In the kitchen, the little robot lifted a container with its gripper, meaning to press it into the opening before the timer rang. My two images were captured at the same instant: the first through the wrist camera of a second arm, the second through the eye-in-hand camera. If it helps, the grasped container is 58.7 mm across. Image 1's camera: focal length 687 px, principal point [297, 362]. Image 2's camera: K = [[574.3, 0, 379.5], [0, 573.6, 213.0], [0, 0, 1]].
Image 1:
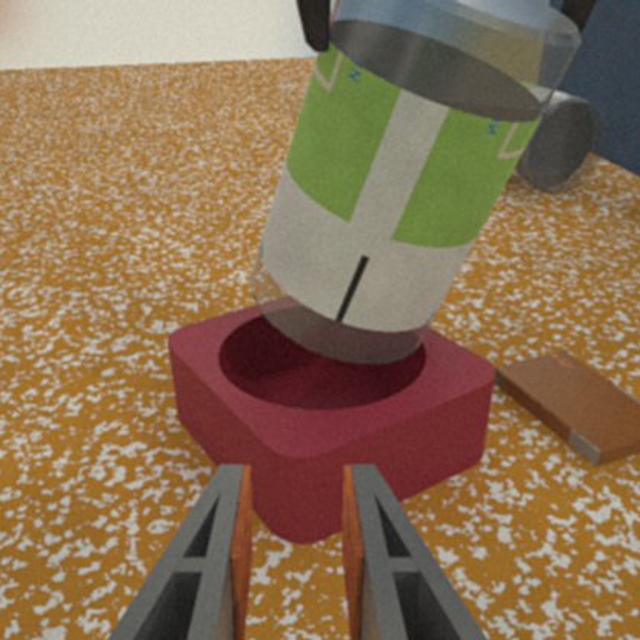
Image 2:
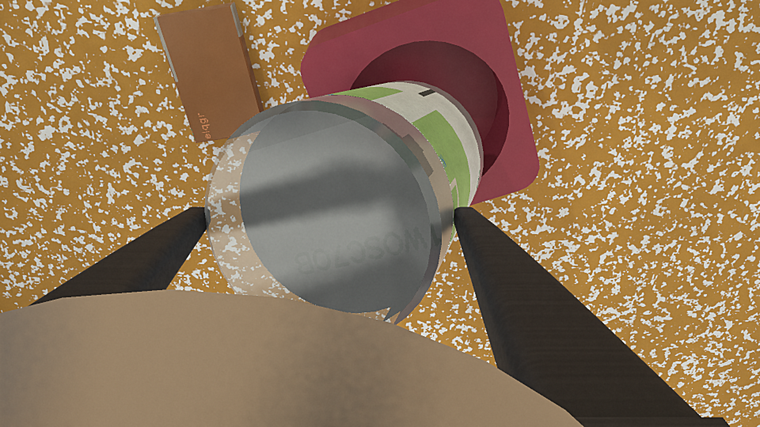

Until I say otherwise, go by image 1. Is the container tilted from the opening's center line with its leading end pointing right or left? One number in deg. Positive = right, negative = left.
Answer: -18
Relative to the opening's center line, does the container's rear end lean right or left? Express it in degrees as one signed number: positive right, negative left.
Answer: 18
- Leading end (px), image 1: [336, 306]
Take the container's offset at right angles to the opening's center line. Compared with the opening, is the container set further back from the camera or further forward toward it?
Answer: Further back
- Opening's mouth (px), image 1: [321, 350]
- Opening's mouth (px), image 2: [425, 125]
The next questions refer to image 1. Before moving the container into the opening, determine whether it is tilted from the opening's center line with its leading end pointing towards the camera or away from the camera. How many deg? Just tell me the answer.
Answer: 9 deg away
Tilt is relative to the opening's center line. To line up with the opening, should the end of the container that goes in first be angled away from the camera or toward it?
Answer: toward
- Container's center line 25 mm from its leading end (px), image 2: [391, 170]
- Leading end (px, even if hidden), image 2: [407, 158]
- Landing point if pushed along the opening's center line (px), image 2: [406, 148]
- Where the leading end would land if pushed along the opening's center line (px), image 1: [336, 333]
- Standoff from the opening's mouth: 10.2 mm
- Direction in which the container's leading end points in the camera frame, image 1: [-0.29, 0.73, 0.62]
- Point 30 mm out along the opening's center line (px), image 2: [431, 155]
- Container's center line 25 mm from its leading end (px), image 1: [363, 241]
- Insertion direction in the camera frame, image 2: [0.00, -0.49, 0.87]
